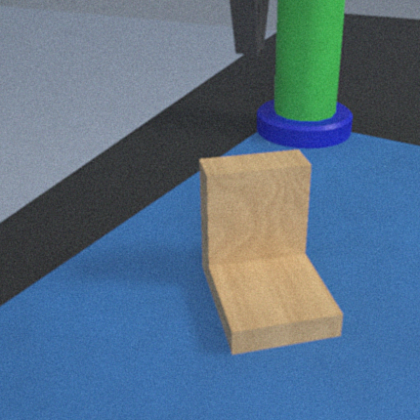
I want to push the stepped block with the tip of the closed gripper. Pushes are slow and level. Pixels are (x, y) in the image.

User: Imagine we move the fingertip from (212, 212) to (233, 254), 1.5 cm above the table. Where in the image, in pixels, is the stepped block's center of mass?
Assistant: (259, 245)

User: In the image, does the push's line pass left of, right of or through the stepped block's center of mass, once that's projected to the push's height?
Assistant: Left of it

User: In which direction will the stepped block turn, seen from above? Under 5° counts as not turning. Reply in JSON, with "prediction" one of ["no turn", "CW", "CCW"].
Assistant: {"prediction": "CCW"}
